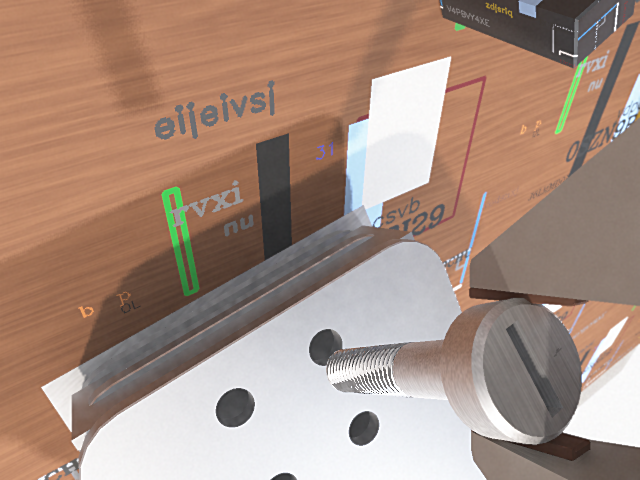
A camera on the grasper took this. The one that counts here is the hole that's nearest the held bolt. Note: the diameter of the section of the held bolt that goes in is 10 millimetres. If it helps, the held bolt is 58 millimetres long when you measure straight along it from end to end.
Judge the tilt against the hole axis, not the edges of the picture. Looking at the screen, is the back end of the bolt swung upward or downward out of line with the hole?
upward
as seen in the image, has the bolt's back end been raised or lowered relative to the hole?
it's been raised.
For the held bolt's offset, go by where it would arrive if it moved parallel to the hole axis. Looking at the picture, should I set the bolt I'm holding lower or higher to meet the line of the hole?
lower
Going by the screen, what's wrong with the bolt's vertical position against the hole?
It's high
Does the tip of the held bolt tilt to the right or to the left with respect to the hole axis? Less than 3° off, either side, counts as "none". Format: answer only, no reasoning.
none
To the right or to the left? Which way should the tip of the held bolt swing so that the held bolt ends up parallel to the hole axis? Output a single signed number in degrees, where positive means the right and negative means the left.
-1
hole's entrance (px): (326, 347)
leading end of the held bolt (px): (344, 370)
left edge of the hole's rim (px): (308, 350)
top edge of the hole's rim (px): (326, 329)
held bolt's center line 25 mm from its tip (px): (401, 369)
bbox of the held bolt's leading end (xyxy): [325, 349, 362, 391]
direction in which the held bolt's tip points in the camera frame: [-0.39, 0.23, 0.89]
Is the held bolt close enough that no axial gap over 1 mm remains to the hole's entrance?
no
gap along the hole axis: 22.4 mm
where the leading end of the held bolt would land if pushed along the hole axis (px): (305, 344)
